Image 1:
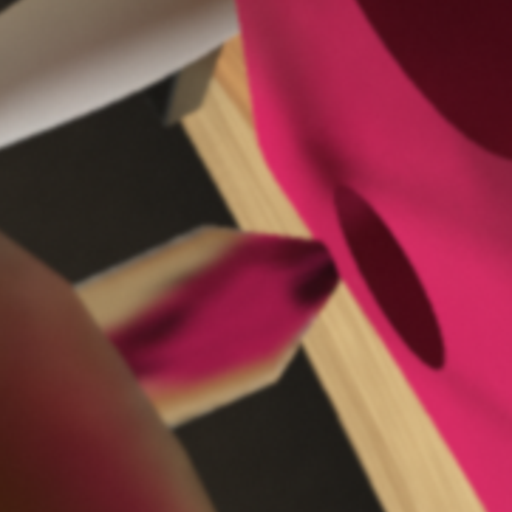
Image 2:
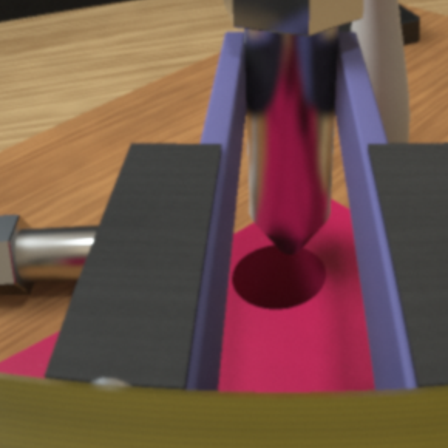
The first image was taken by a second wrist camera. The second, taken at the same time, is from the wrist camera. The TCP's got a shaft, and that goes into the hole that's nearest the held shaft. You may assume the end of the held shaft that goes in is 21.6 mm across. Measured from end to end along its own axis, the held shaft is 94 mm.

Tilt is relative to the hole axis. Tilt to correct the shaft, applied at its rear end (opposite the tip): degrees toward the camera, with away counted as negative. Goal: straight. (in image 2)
2°

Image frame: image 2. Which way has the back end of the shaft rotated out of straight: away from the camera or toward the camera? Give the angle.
Away from the camera, 2°

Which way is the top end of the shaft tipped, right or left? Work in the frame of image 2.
It's tipped right.

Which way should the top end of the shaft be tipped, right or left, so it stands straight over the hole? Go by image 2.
It should be tipped left.

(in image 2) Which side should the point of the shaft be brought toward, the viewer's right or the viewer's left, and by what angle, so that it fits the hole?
The viewer's right, 4°

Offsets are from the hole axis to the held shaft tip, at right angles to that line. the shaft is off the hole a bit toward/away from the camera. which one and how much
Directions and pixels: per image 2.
away, 6 mm

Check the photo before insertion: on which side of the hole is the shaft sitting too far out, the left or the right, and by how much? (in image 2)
The right, 4 mm
